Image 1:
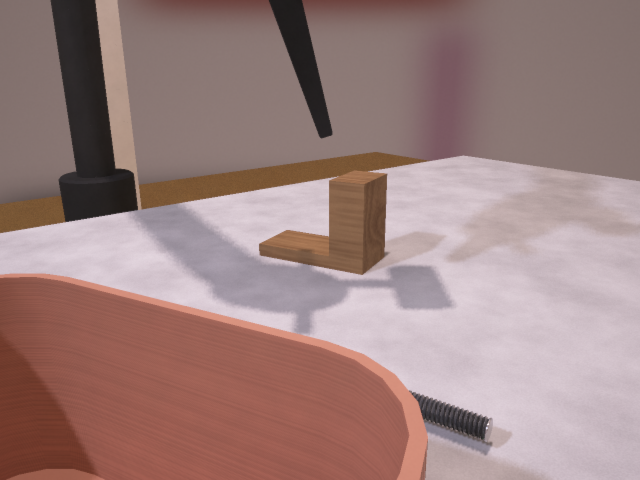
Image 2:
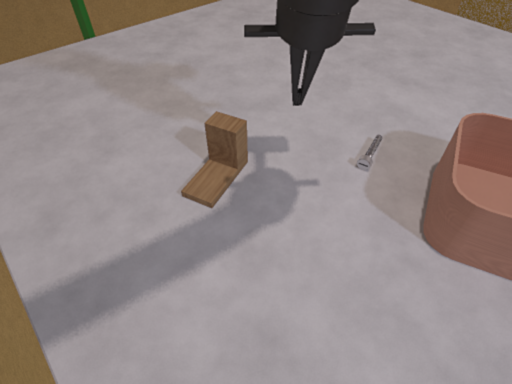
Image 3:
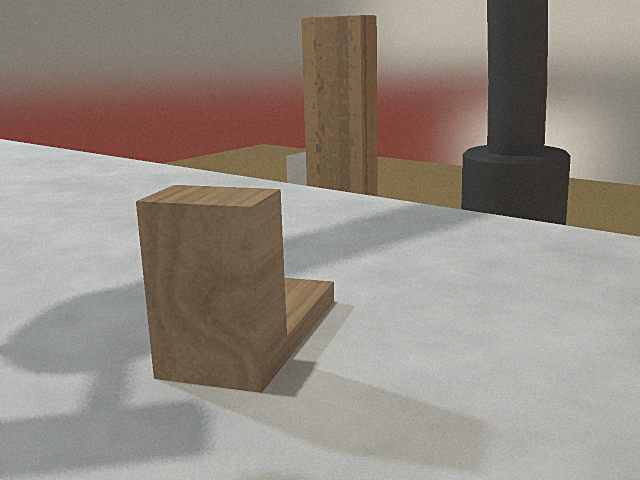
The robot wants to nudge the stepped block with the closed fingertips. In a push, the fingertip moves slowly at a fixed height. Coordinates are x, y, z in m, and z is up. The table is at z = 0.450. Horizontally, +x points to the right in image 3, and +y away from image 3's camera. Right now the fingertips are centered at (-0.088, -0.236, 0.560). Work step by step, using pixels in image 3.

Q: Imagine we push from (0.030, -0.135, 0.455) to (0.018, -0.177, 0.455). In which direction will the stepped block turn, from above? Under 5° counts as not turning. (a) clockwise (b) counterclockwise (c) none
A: Center of mass: (230, 293)
Path: (310, 265) to (285, 293)
Looking along the push, its line passes 0.002 m left of the center of mass.
That leaves almost no lever to turn it.
Answer: c
